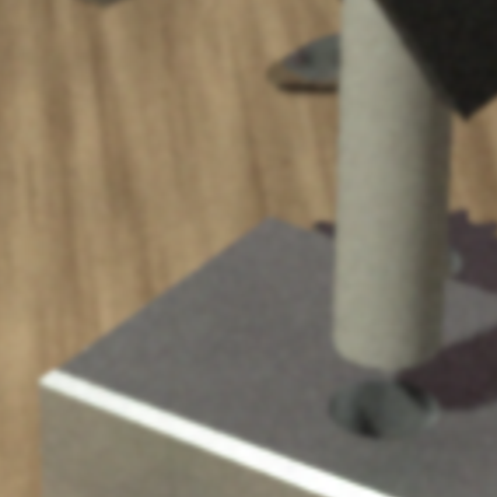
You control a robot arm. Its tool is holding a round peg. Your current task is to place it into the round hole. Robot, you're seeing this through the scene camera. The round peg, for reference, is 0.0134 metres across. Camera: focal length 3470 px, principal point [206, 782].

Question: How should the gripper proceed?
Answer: It's lined up and straight, so slide it straight in.
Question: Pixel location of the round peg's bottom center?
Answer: [387, 339]
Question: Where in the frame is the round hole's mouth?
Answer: [383, 409]
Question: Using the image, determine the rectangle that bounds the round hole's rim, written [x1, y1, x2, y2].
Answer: [328, 379, 438, 439]
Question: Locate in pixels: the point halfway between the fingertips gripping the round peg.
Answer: [366, 5]
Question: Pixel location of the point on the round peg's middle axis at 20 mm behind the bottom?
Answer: [393, 195]
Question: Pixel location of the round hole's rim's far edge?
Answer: [384, 379]
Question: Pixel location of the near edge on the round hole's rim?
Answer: [382, 439]
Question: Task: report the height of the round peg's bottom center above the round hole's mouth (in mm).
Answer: 10
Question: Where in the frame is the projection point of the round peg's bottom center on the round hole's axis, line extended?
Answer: [386, 340]
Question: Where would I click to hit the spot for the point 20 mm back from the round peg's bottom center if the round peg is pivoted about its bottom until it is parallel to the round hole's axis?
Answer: [393, 195]
